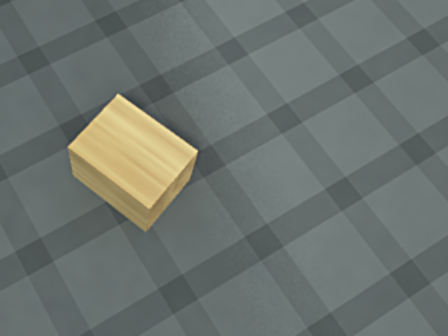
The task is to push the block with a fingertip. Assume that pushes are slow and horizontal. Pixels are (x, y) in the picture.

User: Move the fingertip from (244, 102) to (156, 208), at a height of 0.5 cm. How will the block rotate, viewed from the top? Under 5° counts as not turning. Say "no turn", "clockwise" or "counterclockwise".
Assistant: clockwise
